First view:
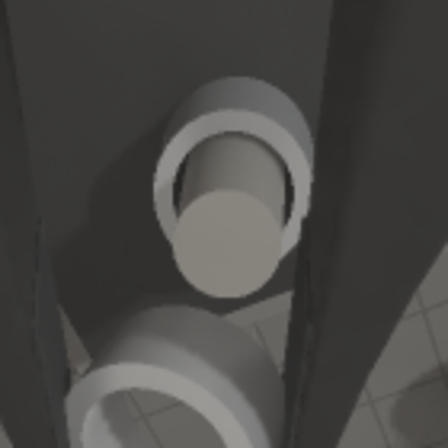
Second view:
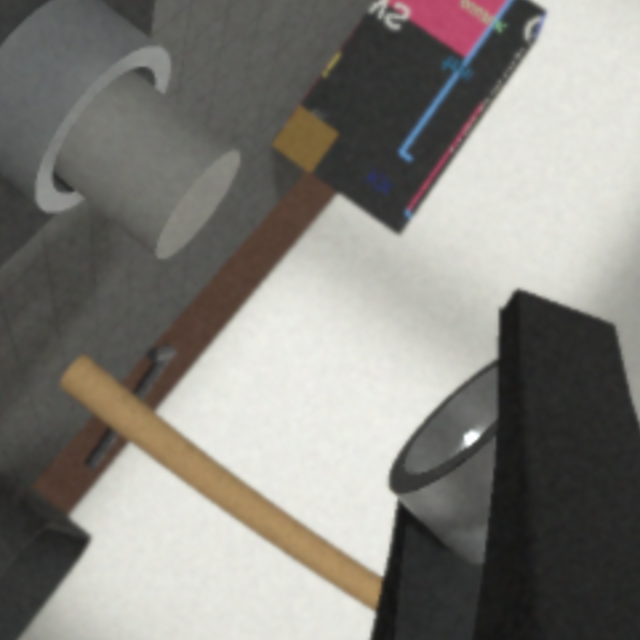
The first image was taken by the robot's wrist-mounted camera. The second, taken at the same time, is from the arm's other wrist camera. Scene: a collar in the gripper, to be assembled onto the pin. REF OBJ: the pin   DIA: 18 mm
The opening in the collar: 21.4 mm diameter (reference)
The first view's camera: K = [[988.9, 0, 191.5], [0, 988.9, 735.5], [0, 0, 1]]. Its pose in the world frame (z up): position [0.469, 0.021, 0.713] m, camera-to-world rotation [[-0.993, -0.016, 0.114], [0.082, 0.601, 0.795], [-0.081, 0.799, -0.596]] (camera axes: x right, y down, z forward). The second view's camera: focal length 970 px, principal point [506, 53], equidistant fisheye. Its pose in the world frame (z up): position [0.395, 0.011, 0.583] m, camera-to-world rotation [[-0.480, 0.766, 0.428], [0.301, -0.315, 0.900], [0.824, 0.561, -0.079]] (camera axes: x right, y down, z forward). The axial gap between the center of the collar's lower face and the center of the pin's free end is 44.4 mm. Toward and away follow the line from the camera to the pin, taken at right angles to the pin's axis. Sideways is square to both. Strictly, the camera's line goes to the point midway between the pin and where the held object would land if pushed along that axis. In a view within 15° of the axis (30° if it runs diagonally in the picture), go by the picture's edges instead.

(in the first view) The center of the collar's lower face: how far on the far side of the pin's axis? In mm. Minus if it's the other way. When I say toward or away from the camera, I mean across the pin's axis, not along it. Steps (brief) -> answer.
The first view: leading end at [194, 401], pin at [227, 246]
The second view: leading end at [465, 415], pin at [198, 205]
Let g be the gap along the axis, d the offset away from the first view's camera, and s the offset to the right in the first view
s ≈ -1.9 mm
In the first view it looks 19.5 mm out along the axis: 0.45 g + 0.89 d + 0.01 s = 19.5
In the second view it looks 43.2 mm out along the axis: 0.97 g + 0.2 d - 0.13 s = 43.2
Solving: g = 44.4 mm, d = -0.5 mm
Final answer: -0.5
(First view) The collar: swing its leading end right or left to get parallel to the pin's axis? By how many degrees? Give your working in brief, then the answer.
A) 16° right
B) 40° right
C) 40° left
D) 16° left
Leading end at [194, 401]
10 mm back along its center line: [168, 444]
If it were straight, that would be at [188, 447]
The difference has a component of 20.9 px left
At about 7.59 px/mm, that's 20.9 / 7.59 = 2.8 mm
Its rear end leans asin(2.8 / 10) = 16° that way, so its leading end points right
Final answer: D
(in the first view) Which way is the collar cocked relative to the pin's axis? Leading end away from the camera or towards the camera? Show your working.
Leading end at [194, 401]
10 mm back along its center line: [168, 444]
If it were straight, that would be at [188, 447]
The difference has a component of 2.2 px away from the camera
At about 6.28 px/mm, that's 2.2 / 6.28 = 0.4 mm
Its rear end leans asin(0.4 / 10) = 2° that way, so its leading end points towards the camera
Final answer: towards
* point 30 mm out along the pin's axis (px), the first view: [215, 349]
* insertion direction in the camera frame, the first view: [0.08, -0.80, 0.60]
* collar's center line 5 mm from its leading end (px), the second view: [491, 441]
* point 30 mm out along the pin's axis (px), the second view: [382, 340]
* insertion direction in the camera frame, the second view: [-0.82, -0.56, 0.08]
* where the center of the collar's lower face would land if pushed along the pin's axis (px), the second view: [190, 217]
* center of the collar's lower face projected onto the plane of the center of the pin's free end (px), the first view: [216, 240]
